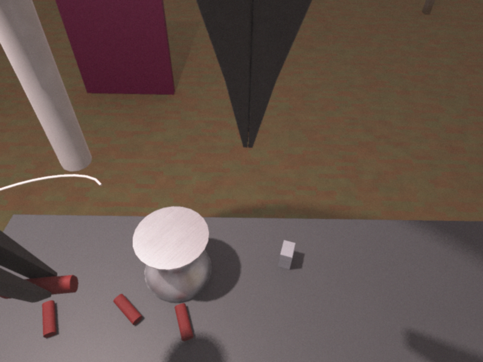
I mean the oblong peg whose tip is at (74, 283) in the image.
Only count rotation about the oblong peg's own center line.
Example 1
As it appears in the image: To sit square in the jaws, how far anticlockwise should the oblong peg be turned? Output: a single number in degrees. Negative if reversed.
-15
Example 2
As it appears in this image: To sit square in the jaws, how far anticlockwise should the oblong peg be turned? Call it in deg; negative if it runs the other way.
-15
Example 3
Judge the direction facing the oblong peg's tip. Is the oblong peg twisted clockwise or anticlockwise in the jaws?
anticlockwise
